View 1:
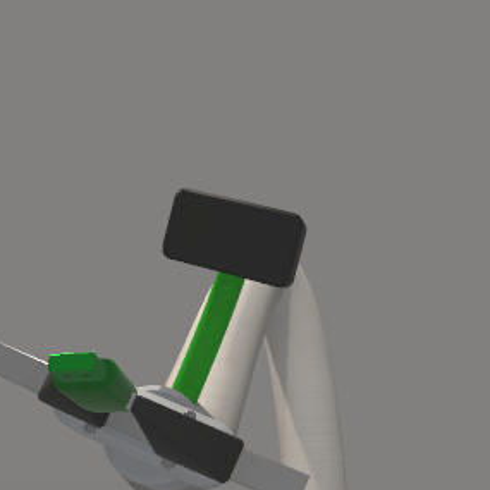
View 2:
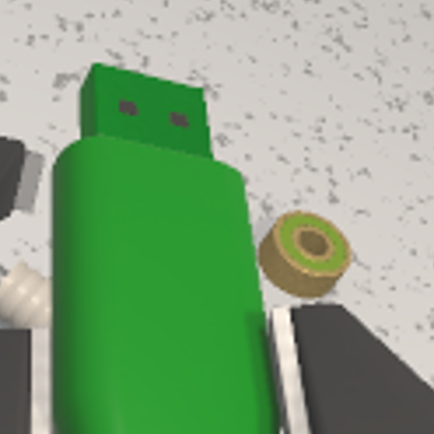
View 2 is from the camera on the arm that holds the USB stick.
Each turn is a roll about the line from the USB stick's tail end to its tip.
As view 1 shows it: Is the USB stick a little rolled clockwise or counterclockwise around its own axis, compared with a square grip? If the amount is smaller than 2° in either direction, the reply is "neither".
counterclockwise
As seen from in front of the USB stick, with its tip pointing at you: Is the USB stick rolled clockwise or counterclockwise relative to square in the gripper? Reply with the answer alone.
counterclockwise
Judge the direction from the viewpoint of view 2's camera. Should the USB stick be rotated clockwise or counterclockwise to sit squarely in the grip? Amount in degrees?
counterclockwise, 25°
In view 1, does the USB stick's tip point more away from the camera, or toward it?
toward
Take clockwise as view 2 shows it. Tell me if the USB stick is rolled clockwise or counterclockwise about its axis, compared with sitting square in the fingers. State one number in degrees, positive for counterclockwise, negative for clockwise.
-25
